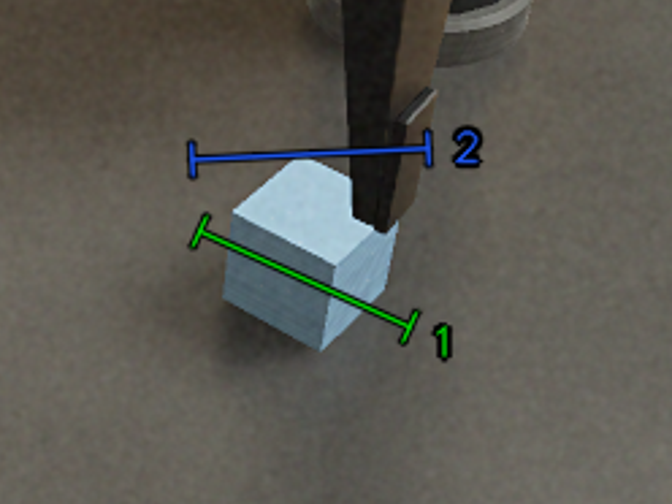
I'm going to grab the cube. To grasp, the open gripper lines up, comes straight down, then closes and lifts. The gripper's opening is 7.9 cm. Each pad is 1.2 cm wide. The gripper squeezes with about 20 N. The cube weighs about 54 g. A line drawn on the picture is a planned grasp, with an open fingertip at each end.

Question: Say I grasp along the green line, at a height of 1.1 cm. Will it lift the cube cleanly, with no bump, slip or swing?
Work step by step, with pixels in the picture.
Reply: Open fingertips: [199, 231] and [409, 327]
Way in: clear.
The fingers overlap it by 2.8 cm from their tips.
Width at the pads: 3.9 cm
Once gripped, the pads press on it about 5° from head-on.
Weight: about 54 g
Center of mass: [310, 251], 0.4 cm horizontally from the middle of where it's gripped
The pads can hold that.
Answer: Yes
